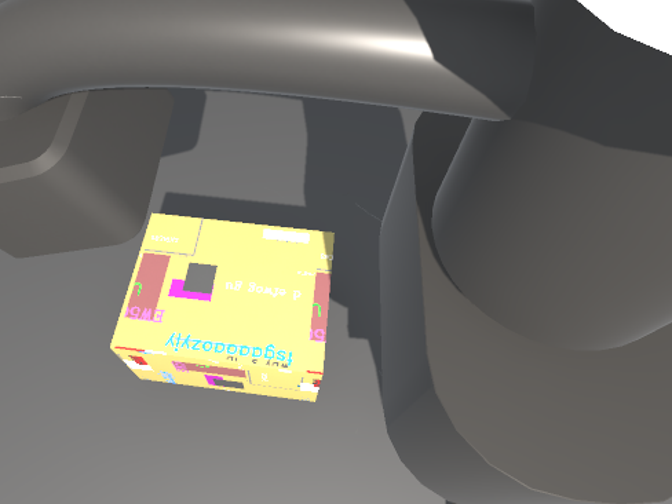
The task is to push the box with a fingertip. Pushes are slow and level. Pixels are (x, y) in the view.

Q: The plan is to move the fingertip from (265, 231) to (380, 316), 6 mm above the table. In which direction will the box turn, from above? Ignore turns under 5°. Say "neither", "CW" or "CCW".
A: CW
